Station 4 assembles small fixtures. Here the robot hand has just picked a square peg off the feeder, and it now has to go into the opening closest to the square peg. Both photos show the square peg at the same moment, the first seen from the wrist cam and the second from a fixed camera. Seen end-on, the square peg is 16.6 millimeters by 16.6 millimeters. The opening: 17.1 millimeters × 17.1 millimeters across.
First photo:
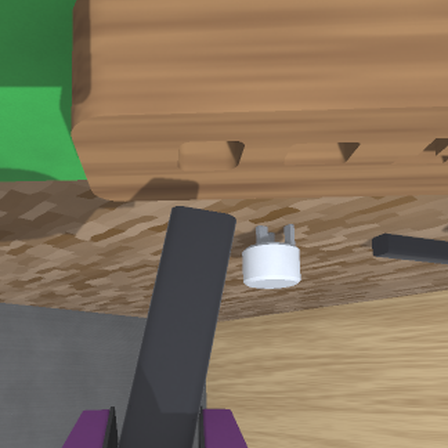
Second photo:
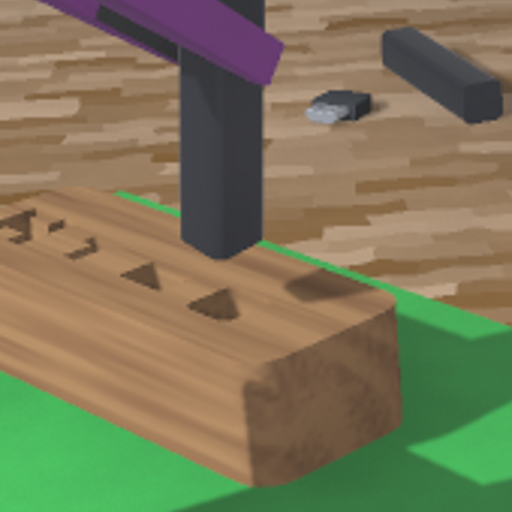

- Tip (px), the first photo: (202, 224)
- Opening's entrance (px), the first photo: (209, 156)
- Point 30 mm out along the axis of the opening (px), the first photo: (212, 264)
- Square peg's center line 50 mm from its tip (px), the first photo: (162, 415)
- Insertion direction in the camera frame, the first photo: [-0.01, -0.99, 0.14]
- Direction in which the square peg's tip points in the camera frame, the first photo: [0.22, -0.95, 0.22]
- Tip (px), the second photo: (221, 237)
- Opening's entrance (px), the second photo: (228, 303)
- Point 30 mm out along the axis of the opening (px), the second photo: (219, 193)
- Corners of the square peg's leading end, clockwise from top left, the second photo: (175, 236), (223, 210), (268, 237), (220, 264)
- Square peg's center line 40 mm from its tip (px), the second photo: (221, 100)
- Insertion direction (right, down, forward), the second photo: [0.06, 0.97, 0.24]
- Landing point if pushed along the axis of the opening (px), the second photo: (227, 309)
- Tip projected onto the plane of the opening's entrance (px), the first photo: (201, 152)
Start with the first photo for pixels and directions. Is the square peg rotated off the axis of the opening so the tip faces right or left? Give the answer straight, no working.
Right
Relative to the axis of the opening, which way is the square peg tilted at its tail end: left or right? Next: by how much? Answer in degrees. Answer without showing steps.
Left, 12°
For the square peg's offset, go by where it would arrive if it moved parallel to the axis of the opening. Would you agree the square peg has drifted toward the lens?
Yes
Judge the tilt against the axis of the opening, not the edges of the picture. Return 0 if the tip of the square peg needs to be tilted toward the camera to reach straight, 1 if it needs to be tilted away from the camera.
0
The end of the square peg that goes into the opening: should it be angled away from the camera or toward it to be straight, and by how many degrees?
Toward the camera, 7°
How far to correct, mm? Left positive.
-2 mm
